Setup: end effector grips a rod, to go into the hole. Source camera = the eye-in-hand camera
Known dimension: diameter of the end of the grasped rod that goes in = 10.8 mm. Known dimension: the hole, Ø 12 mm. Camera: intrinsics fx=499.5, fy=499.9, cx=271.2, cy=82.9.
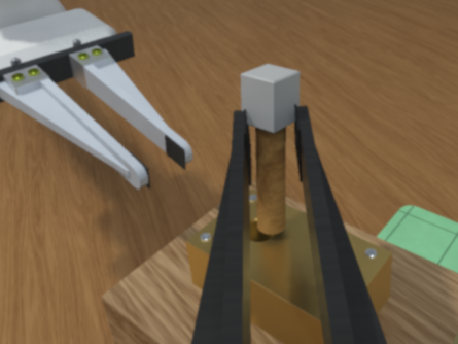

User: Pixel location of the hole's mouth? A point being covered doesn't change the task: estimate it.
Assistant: x=259, y=229
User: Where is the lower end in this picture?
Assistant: x=271, y=225
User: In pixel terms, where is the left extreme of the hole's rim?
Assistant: x=244, y=231
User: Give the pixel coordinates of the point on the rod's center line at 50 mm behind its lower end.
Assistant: x=270, y=103
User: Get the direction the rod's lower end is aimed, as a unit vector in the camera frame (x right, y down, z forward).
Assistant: [0.01, 0.94, 0.34]
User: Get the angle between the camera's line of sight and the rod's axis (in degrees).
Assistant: 54°
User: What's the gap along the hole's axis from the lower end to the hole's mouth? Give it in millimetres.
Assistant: 2.3 mm
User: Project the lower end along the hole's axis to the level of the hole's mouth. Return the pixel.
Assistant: x=271, y=230
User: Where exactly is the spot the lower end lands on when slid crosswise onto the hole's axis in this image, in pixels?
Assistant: x=259, y=224
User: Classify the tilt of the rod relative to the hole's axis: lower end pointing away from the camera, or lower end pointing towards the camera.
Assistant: Towards
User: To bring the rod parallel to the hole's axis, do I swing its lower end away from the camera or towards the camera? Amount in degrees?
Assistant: Away, 5°
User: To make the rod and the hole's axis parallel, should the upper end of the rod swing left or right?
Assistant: Left
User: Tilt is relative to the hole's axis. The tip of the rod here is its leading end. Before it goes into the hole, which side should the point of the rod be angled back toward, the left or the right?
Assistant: It should be angled back toward the right.
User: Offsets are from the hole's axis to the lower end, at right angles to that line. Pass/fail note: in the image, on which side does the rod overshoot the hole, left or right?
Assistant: Right
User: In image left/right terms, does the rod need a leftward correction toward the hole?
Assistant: Yes
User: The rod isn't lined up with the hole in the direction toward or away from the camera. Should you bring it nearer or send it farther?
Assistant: Farther
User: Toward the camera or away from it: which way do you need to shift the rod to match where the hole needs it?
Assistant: Away
